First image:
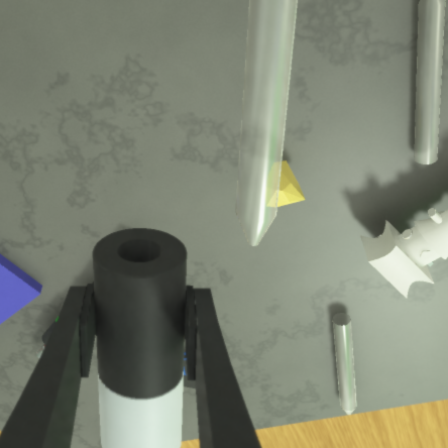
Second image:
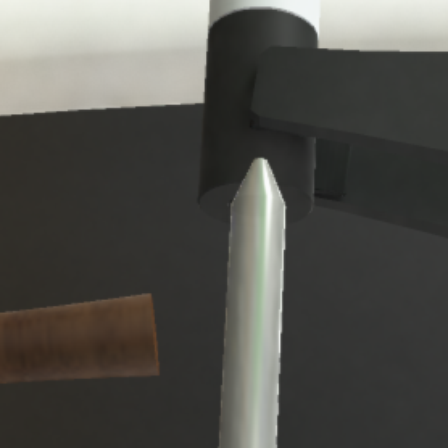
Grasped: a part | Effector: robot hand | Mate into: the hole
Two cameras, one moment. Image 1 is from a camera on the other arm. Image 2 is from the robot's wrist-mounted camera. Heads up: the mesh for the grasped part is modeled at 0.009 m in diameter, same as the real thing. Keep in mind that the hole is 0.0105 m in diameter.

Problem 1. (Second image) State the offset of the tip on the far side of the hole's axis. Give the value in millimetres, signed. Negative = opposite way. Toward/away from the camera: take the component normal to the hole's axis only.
-26.0

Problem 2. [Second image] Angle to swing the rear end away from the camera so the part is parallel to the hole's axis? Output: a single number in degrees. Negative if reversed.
0.0
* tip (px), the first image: (253,243)
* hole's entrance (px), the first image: (139,250)
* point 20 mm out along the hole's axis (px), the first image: (138,173)
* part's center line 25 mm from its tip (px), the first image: (261,141)
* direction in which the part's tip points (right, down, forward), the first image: [0.03, 0.89, 0.45]
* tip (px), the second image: (260,161)
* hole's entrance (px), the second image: (255,206)
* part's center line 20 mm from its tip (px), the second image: (255,274)
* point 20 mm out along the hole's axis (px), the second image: (250,305)
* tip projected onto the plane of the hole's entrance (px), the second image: (261,144)
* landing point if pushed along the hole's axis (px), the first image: (252,255)
